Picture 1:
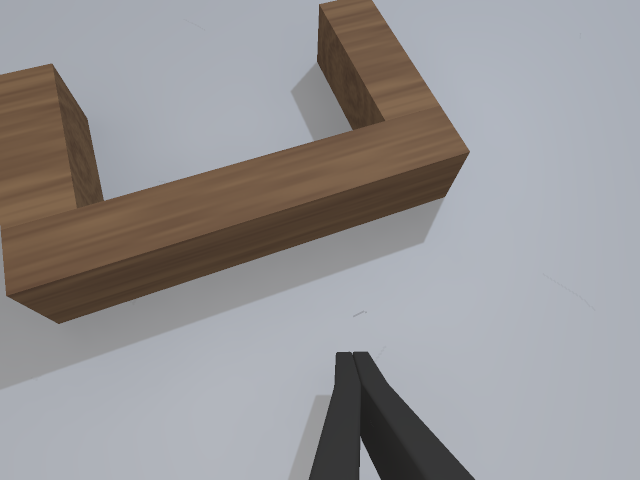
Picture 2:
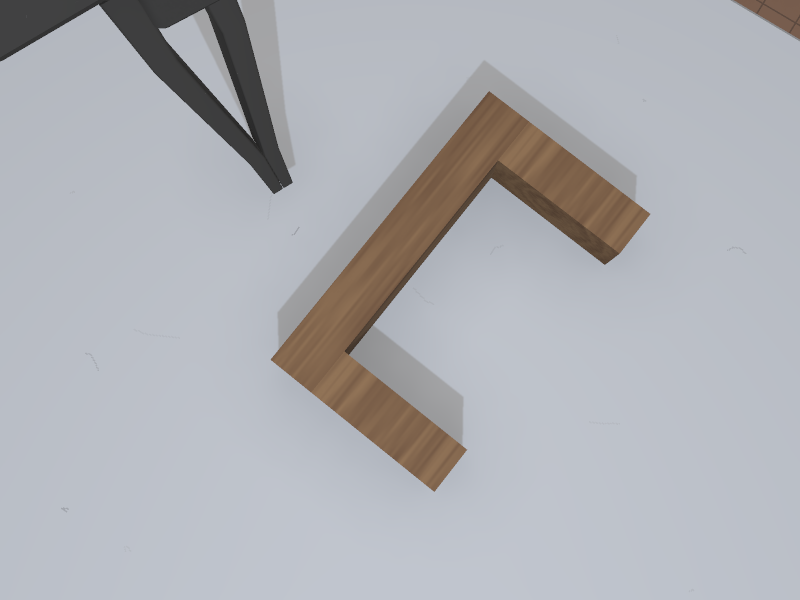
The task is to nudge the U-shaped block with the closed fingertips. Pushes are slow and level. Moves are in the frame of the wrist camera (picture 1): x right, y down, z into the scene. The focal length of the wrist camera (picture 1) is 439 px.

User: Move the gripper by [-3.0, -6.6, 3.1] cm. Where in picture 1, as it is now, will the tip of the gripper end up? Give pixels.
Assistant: [263, 168]

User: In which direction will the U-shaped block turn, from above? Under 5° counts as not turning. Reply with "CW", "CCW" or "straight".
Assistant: CCW

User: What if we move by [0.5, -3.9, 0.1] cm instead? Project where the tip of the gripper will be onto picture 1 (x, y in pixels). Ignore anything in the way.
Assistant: [369, 242]
